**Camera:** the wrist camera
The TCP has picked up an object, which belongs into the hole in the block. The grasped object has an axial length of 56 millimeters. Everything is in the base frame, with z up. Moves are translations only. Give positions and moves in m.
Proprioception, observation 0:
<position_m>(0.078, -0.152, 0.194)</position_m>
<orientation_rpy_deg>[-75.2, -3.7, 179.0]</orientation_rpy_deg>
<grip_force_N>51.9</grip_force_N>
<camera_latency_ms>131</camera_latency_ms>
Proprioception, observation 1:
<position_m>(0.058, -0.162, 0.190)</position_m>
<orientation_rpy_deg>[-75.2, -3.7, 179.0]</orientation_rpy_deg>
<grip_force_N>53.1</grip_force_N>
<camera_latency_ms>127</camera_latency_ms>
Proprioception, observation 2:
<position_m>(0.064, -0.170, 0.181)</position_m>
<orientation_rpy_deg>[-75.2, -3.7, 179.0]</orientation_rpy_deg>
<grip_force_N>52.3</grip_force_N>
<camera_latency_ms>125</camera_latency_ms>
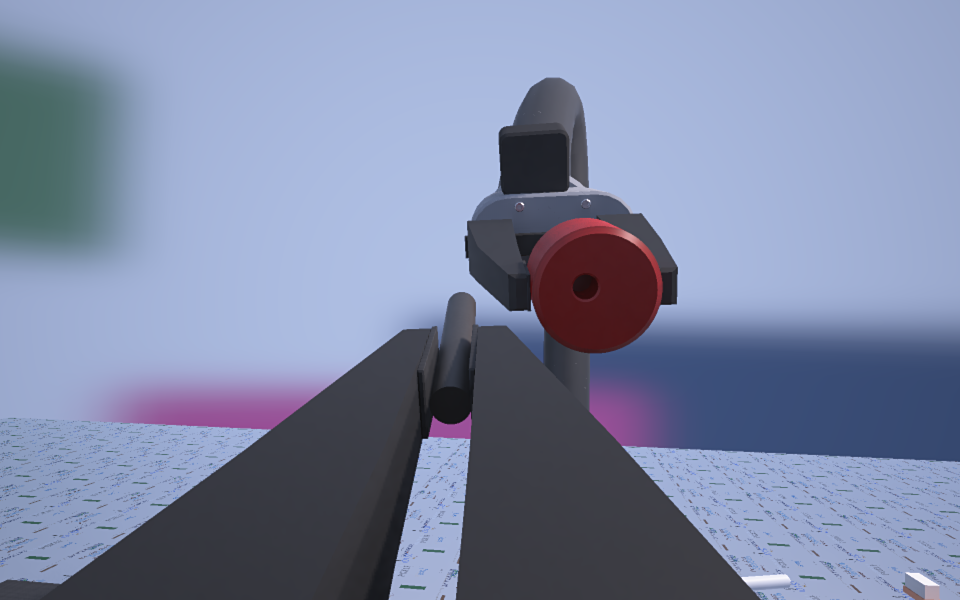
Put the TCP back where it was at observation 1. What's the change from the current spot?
(-0.006, 0.008, 0.009)
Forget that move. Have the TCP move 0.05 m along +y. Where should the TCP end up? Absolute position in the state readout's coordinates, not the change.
(0.064, -0.120, 0.181)
